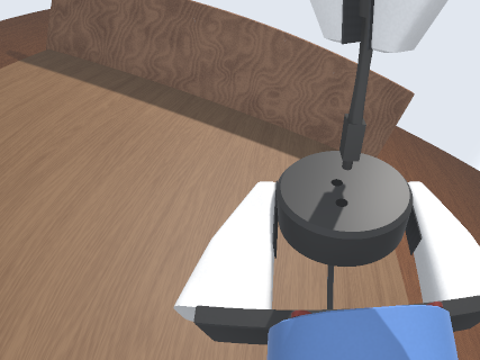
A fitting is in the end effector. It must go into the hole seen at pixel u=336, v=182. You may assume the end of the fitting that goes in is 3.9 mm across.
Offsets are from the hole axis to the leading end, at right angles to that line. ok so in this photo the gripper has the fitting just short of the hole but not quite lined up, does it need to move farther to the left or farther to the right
farther to the left
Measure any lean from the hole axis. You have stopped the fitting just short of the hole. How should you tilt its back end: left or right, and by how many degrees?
Left, 4°
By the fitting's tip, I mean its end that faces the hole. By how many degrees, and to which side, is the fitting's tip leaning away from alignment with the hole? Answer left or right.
4 degrees, left
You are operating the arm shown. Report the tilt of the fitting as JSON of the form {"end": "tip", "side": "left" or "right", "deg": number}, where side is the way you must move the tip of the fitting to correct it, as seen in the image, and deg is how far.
{"end": "tip", "side": "right", "deg": 4}
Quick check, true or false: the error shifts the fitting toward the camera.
False
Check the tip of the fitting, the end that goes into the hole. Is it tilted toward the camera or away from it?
Away from it
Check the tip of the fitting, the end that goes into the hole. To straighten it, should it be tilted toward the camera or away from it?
Toward the camera
